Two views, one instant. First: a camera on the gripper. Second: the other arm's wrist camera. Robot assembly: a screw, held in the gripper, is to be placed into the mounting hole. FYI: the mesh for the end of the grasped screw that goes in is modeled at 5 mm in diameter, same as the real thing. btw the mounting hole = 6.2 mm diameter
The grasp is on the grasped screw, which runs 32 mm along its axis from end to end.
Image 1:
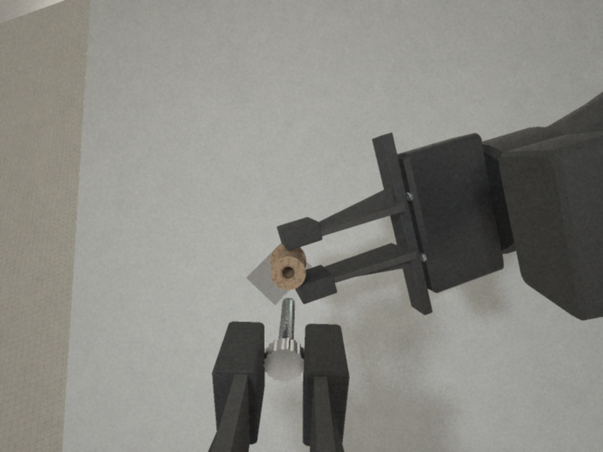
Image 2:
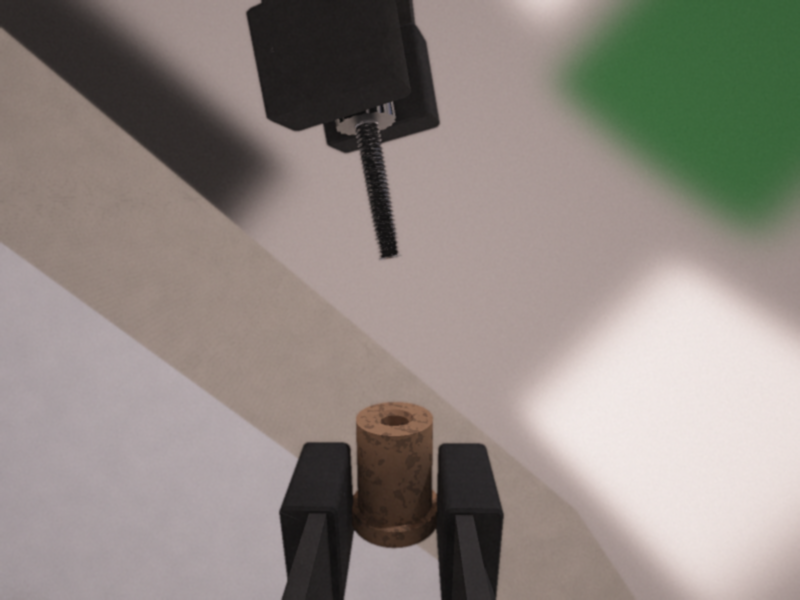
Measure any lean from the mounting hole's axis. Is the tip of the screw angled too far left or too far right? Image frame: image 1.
Too far right
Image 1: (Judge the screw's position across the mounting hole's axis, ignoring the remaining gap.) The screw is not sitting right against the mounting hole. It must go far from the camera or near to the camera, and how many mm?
Near to the camera, by 1 mm.
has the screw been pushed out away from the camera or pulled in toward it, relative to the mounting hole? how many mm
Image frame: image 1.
pushed out away from the camera, 1 mm
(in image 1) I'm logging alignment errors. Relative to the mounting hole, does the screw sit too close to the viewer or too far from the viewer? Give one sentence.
It sits too far from the viewer.
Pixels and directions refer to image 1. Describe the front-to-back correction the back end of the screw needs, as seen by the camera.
Leaning toward the camera
